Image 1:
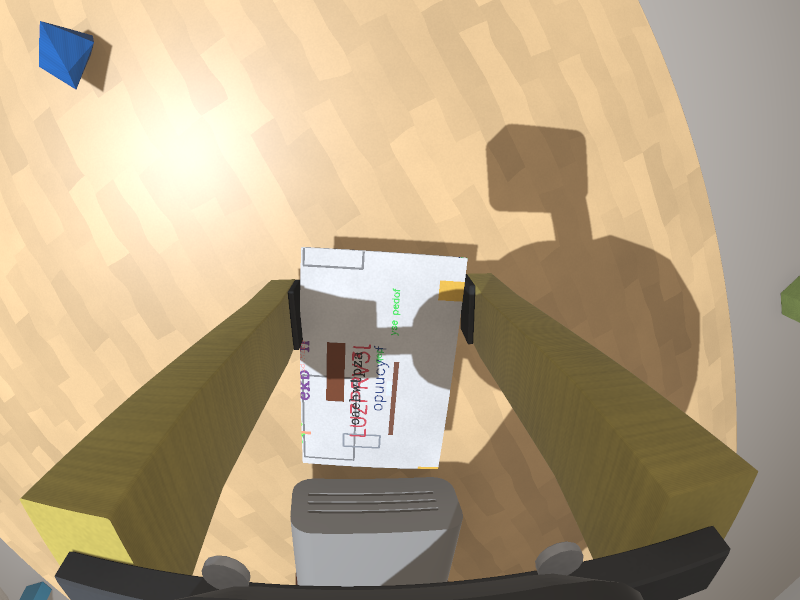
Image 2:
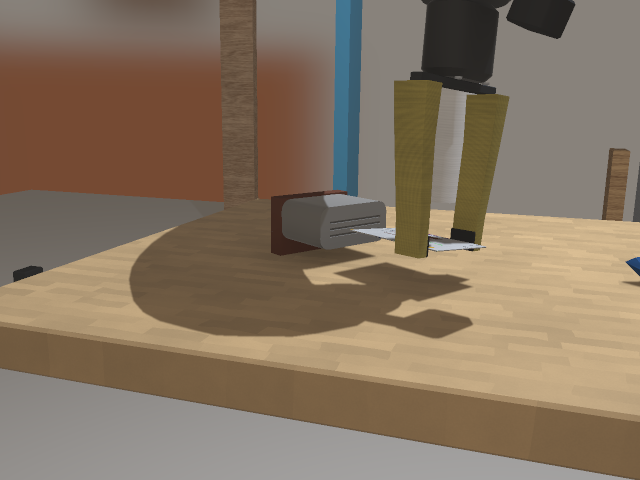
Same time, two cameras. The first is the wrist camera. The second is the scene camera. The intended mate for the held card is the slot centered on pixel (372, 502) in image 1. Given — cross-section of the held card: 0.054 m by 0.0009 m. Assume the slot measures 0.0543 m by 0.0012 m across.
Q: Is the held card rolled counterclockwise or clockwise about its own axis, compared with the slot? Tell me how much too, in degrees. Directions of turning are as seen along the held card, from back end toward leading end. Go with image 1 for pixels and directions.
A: 5° clockwise
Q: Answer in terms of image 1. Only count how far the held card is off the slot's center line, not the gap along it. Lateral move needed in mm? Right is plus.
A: 1.8 mm
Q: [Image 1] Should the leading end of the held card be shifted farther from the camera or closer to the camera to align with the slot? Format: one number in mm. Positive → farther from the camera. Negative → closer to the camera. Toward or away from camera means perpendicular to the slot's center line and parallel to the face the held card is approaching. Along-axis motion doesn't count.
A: 0.7
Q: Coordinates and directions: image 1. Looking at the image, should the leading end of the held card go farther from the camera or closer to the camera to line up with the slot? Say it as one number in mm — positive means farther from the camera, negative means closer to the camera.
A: 0.7
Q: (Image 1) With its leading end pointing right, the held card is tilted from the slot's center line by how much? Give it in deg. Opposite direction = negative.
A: 0
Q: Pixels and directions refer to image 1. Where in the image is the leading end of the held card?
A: [370, 466]
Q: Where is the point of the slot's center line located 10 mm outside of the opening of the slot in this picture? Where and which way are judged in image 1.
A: [373, 485]
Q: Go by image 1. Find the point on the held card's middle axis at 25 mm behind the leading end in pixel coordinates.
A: [373, 415]
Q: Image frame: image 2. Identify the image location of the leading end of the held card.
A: [375, 229]
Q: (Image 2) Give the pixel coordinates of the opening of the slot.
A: [355, 225]
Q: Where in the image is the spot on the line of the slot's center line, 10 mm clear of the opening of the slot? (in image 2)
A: [364, 227]
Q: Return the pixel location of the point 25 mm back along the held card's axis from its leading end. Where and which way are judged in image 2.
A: [398, 234]
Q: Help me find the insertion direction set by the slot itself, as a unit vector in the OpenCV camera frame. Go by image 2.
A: [-0.63, -0.17, 0.76]
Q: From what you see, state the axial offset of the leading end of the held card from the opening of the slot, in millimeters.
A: 20.8
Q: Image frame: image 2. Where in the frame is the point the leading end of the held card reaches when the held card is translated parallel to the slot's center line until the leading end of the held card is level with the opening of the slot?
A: [357, 225]
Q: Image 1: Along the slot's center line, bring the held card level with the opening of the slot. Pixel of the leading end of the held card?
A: [368, 503]
